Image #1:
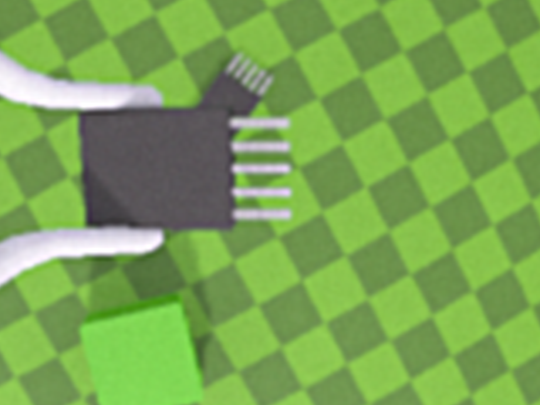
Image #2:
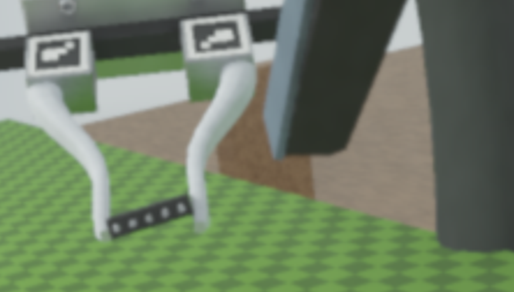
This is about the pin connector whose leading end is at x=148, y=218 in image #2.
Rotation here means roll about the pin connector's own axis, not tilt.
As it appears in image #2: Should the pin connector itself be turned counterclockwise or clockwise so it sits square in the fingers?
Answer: clockwise

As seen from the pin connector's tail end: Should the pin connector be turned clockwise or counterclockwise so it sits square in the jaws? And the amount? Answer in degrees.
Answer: counterclockwise, 11.8°
